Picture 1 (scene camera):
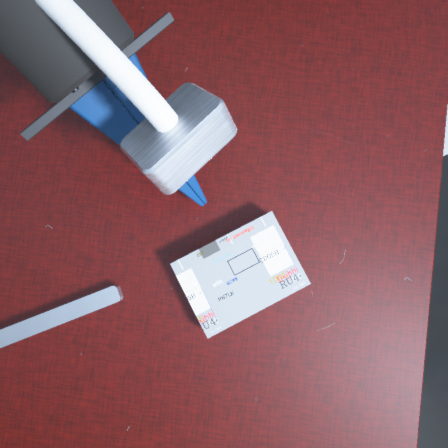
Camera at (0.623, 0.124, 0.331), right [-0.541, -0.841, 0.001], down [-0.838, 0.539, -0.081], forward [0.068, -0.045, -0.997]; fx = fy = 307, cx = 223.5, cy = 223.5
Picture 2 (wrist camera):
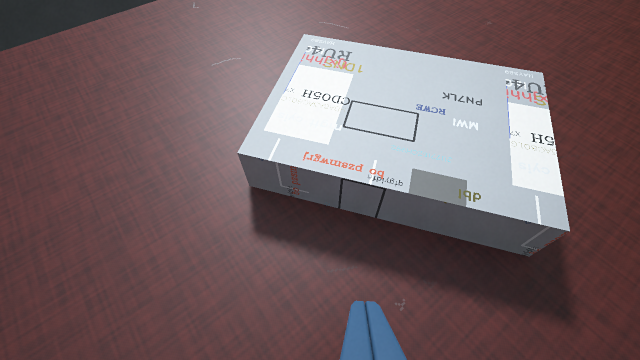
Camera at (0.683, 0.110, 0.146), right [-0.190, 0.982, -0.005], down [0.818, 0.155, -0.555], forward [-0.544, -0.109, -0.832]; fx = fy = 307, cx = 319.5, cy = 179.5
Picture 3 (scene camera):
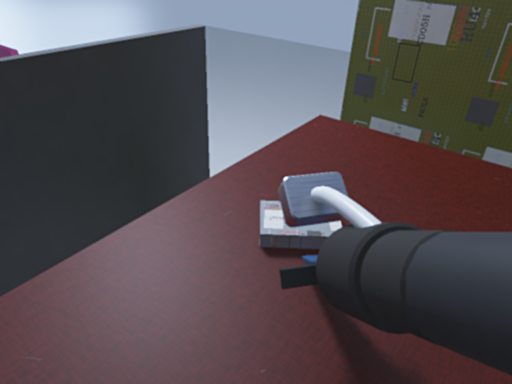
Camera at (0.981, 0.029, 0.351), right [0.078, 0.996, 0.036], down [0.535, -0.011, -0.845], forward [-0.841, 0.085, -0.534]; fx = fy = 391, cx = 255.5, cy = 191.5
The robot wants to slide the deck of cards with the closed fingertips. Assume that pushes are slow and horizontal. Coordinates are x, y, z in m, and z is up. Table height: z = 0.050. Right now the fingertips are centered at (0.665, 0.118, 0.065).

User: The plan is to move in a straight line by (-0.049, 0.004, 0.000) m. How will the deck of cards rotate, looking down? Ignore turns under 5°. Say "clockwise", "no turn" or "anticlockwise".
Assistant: no turn

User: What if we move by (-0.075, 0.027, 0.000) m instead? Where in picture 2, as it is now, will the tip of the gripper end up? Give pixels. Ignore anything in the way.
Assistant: (460, 112)

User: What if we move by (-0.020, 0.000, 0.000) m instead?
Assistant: (371, 233)
